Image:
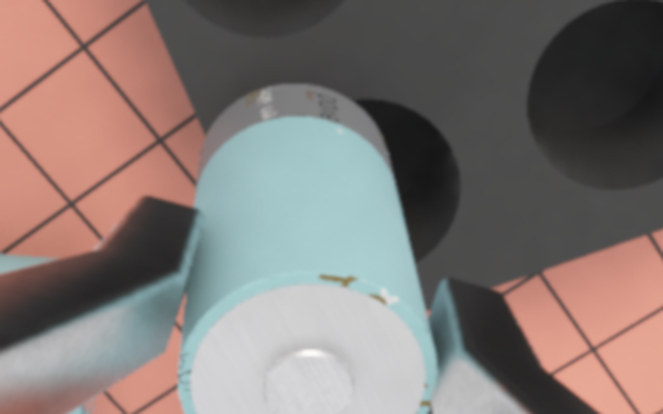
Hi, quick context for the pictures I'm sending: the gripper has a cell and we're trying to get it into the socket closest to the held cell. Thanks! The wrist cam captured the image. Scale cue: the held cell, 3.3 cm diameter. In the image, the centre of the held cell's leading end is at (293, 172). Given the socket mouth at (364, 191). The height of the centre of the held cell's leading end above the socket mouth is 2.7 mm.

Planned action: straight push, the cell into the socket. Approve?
No. Swing the cell's back end 6° to the near side, pivoting on its tip. Move the cell 12.2 mm right and 5.7 mm to the far side. Then slide it straight in.
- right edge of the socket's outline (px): (460, 184)
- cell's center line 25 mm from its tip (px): (298, 243)
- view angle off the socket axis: 21°
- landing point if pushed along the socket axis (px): (293, 167)
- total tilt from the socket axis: 6°
